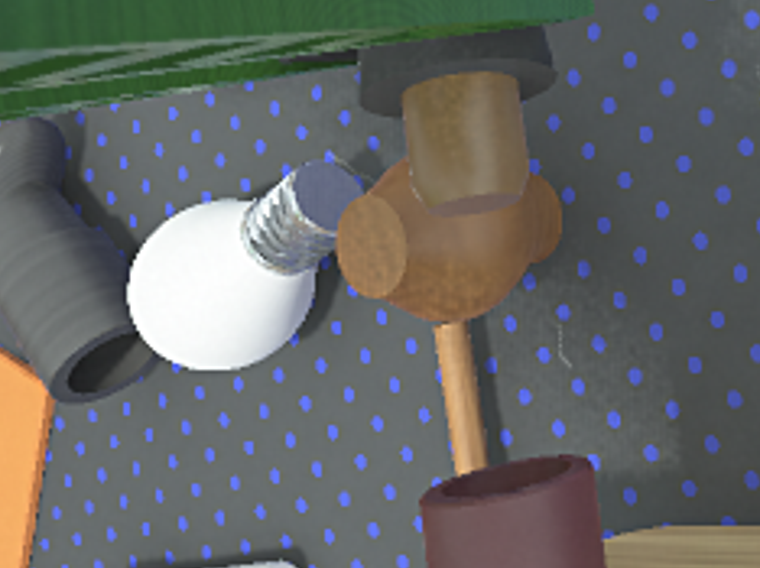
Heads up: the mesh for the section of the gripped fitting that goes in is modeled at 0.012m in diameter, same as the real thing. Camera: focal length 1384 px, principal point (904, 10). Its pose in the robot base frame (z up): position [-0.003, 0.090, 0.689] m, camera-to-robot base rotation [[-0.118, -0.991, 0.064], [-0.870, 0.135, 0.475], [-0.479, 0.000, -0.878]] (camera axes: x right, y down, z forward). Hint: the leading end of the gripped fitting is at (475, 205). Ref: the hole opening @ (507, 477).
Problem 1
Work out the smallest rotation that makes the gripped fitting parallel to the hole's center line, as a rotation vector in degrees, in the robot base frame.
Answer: [0, -9, -10]
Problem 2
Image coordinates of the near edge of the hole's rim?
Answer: (509, 490)
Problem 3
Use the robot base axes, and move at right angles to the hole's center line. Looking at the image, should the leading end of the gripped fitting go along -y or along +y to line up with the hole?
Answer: +y
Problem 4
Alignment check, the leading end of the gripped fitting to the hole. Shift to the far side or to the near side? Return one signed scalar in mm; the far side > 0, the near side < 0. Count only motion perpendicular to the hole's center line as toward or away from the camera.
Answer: 6.1
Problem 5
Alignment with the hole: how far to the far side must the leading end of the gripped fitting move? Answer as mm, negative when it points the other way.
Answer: 6.1
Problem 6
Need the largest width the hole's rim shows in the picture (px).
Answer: 134 px
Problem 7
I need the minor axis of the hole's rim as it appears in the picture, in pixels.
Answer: 26 px
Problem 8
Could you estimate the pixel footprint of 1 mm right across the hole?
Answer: 9.9
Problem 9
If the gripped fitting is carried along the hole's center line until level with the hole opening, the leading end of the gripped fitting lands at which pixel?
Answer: (510, 489)
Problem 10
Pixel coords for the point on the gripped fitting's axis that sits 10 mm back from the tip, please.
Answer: (463, 113)
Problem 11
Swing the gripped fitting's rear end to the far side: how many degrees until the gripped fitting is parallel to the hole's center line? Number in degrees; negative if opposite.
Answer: -13
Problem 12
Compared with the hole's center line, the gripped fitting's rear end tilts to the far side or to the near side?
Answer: far side
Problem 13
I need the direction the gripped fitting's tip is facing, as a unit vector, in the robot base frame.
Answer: [-0.97, -0.20, 0.15]
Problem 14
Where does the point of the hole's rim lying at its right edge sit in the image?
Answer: (572, 463)
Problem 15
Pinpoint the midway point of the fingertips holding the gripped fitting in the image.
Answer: (471, 10)
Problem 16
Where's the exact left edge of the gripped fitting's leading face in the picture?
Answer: (428, 212)
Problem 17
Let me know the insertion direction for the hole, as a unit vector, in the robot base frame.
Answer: [-1.00, -0.03, 0.00]
